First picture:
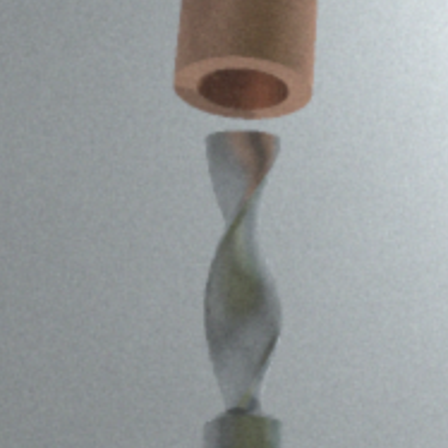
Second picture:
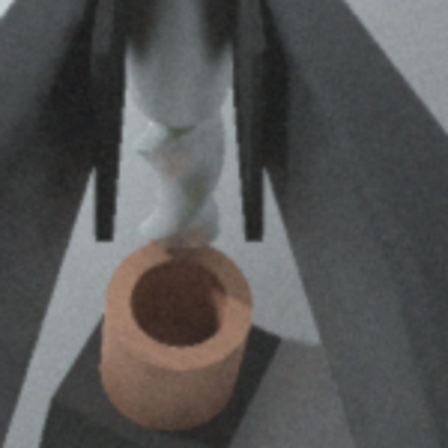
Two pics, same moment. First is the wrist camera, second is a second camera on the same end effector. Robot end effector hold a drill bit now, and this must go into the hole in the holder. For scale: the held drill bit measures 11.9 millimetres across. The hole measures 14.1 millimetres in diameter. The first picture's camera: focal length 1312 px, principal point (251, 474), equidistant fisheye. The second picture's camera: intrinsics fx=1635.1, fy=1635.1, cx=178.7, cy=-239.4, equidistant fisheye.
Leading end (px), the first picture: (243, 138)
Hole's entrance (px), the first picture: (242, 89)
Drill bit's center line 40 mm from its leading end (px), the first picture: (243, 376)
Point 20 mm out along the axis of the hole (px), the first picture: (233, 211)
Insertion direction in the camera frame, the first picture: [0.07, -0.98, 0.17]
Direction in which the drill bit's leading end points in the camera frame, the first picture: [0.00, -0.96, 0.28]
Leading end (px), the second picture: (179, 231)
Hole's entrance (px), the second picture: (179, 303)
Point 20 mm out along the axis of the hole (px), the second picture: (189, 239)
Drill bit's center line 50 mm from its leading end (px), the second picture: (179, 74)
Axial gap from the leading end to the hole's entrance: 3.8 mm
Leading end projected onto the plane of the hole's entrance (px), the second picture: (177, 243)
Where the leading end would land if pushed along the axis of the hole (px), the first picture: (244, 117)
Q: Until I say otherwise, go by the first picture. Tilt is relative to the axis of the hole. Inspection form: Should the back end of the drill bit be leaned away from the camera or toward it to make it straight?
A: The back end should be leaned 7° away from the camera.
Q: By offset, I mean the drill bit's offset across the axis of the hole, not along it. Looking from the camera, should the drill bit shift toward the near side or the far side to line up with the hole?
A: Near side
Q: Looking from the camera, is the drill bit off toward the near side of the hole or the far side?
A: Far side
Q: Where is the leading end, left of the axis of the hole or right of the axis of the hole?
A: Right
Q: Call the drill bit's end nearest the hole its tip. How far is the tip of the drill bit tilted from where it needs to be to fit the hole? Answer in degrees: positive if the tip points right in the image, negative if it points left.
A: -4°
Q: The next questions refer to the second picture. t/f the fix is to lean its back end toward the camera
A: false
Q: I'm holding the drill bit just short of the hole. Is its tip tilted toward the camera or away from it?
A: Away from the camera.
